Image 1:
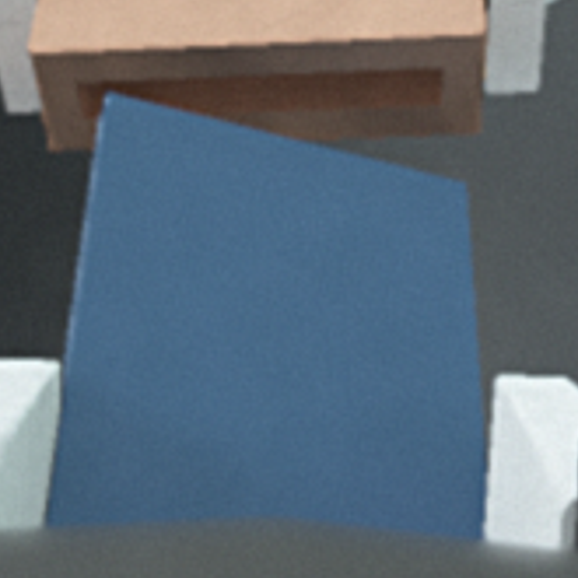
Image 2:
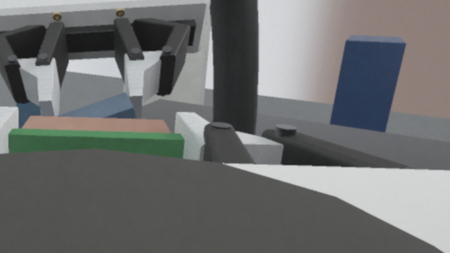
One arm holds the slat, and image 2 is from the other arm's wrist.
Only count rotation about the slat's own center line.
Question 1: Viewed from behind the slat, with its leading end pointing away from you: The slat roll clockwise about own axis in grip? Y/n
yes

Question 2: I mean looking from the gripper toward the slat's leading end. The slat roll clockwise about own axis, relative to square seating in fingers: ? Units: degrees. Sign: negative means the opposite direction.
16

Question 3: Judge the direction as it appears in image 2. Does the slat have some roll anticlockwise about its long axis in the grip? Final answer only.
yes

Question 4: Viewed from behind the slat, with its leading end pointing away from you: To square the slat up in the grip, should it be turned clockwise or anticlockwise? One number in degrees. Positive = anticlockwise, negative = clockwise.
16
